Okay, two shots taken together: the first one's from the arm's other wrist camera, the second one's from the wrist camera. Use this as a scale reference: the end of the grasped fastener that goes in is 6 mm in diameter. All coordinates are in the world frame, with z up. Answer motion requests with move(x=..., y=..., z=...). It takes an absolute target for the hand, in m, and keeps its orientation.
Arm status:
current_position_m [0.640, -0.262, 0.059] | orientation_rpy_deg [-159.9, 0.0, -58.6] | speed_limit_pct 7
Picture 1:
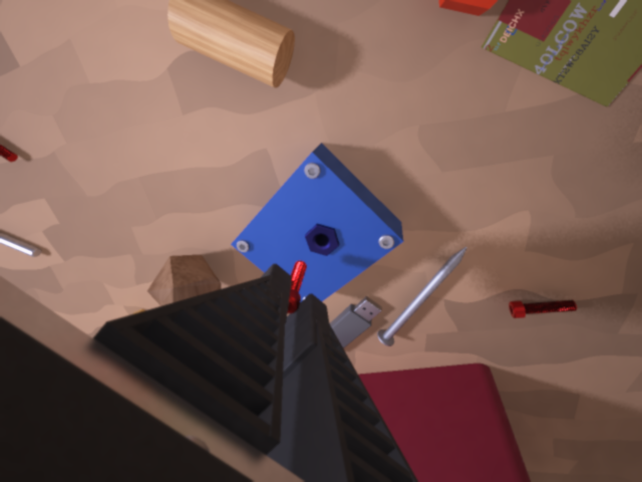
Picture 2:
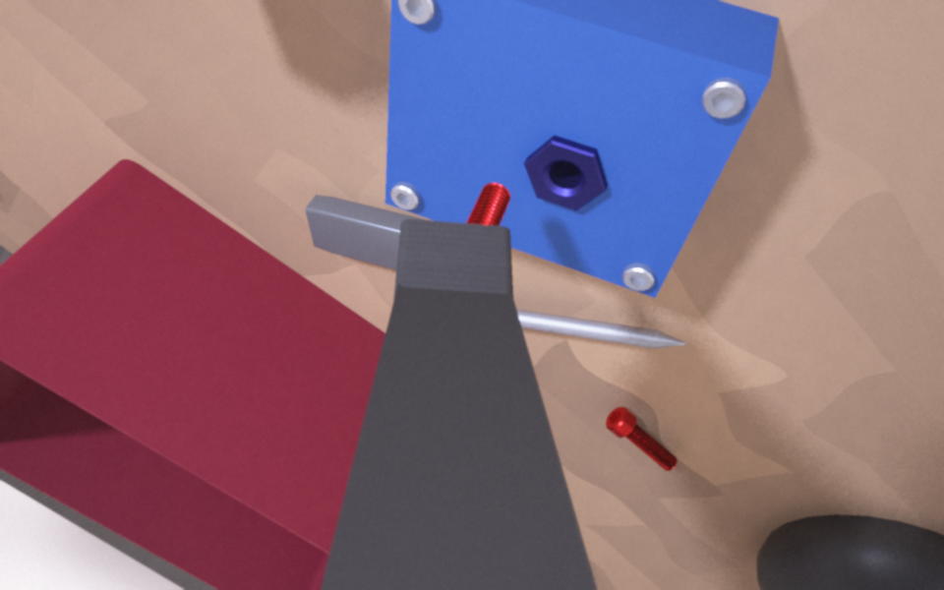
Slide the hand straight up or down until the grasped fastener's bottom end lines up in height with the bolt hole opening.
move(x=0.640, y=-0.262, z=0.047)

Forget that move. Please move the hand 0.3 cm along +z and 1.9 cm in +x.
move(x=0.659, y=-0.262, z=0.062)
